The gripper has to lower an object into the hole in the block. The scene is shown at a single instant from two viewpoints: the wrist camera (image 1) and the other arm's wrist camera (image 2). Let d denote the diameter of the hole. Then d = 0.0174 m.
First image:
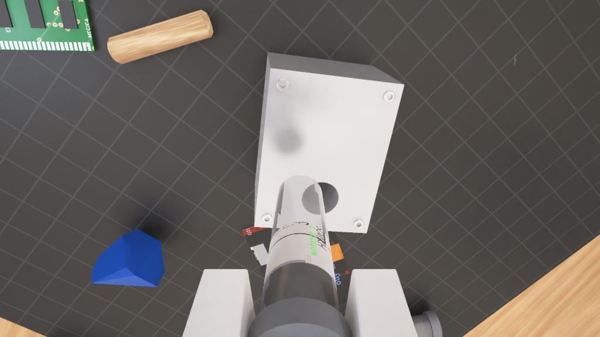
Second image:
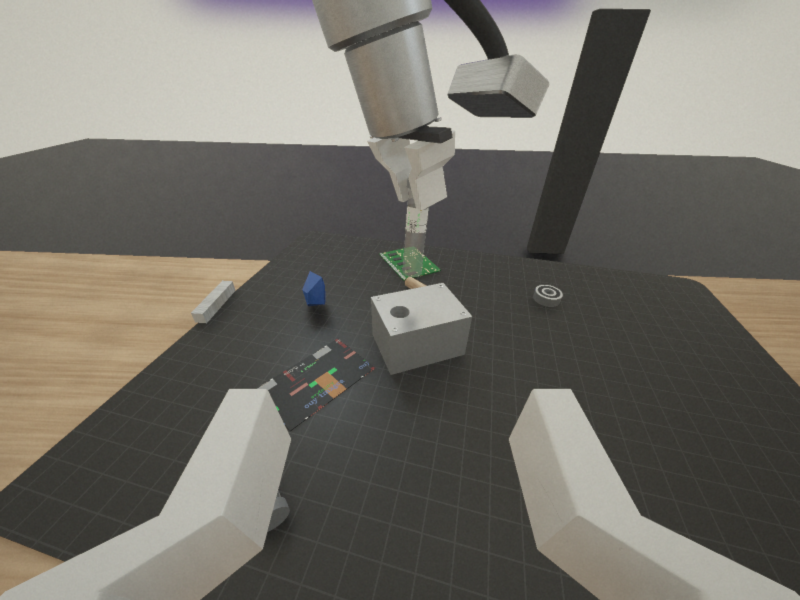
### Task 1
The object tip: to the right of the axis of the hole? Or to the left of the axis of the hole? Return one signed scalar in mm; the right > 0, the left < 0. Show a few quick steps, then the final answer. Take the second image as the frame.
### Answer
Tip at [411, 273], hole at [399, 311]
Gap along the axis ≈ 27.2 mm
Pushed straight in, it lands at [410, 298]
Its miss has a component of 10.3 px to the right
Scale that way ≈ 1.12 px/mm
Offset = 10.3 / 1.12 = 9.2 mm
=> 9.2
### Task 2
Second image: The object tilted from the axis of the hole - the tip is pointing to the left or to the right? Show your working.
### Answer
Tip at [411, 273]
50 mm back along its center line: [417, 215]
If it were straight, that would be at [414, 218]
The difference has a component of 2.8 px to the right
At about 1.27 px/mm, that's 2.8 / 1.27 = 2.2 mm
Its rear end leans asin(2.2 / 50) = 3° that way, so its tip points to the left
=> left
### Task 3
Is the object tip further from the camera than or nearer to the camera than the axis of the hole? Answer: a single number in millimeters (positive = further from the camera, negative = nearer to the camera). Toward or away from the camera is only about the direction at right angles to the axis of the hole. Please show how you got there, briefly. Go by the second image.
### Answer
The second image: tip at [411, 273], hole at [399, 311]
The first image: tip at [299, 195], hole at [320, 198]
Let g be the gap along the axis, d the offset away from the second image's camera, and s the offset to the right in the second image
s ≈ 9.2 mm
In the second image it looks 33.4 mm out along the axis: 0.78 g + 0.62 d - 0.01 s = 33.4
In the first image it looks -3.5 mm out along the axis: 0.52 g - 0.62 d - 0.59 s = -3.5
Solving: g = 27.2 mm, d = 19.7 mm
=> 19.7
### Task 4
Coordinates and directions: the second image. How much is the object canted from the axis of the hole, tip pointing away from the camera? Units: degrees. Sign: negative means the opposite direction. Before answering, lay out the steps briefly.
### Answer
If it were straight, the object would be seen about 58° from end-on
It's seen about 67° from end-on
Its rear end leans 67 - 58 = 9° further from the camera, so its tip points nearer to the camera
=> -9
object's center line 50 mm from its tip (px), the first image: [299, 274]
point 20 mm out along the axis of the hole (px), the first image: [327, 222]
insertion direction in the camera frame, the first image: [-0.10, -0.42, 0.90]
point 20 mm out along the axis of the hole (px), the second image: [400, 293]
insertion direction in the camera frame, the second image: [-0.02, 0.81, 0.59]
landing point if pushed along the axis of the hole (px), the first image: [293, 164]
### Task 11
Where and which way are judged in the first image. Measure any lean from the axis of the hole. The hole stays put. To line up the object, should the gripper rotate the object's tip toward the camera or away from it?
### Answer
Rotate the tip 8° toward the camera.
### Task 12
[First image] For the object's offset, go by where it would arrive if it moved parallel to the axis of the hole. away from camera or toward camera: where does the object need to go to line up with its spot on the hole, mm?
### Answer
away from camera, 20.3 mm
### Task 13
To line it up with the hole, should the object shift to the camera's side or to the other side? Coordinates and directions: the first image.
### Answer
the other side
